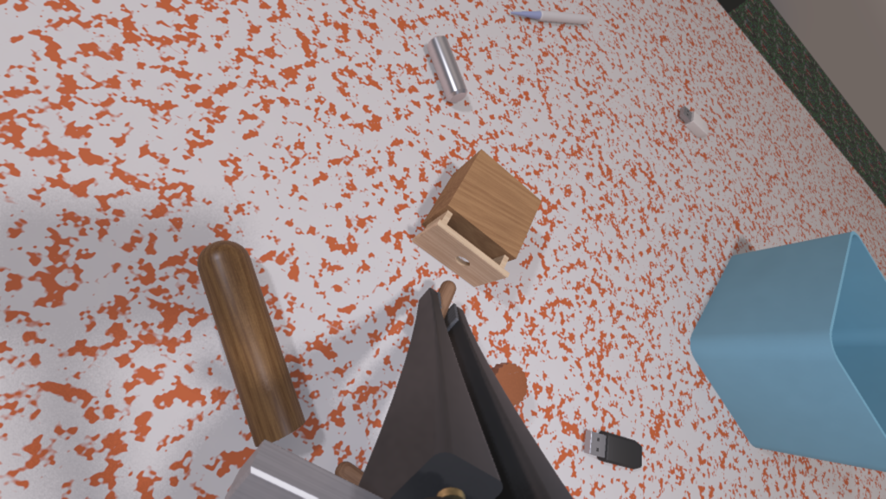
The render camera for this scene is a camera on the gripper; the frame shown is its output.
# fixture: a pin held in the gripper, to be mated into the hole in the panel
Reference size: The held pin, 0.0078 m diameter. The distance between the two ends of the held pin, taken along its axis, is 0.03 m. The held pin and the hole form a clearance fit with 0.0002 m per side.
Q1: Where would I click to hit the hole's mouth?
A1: [462, 261]
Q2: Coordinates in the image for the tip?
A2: [451, 281]
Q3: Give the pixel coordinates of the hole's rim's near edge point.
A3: [464, 258]
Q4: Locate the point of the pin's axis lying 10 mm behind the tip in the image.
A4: [443, 299]
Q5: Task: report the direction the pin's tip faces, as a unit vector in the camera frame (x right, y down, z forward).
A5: [0.38, -0.82, 0.43]
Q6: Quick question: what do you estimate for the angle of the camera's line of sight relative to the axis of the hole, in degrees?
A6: 63
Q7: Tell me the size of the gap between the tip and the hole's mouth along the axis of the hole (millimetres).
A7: 13.5
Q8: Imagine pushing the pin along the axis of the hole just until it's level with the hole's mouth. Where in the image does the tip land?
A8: [462, 259]
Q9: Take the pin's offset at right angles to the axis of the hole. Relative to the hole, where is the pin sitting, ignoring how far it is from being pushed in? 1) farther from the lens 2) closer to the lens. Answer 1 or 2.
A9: 2
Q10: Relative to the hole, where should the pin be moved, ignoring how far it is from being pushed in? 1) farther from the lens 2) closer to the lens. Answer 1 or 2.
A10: 1
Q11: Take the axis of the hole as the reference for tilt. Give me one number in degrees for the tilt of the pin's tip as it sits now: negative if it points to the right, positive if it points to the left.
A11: +4°
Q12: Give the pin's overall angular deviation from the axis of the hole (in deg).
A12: 4
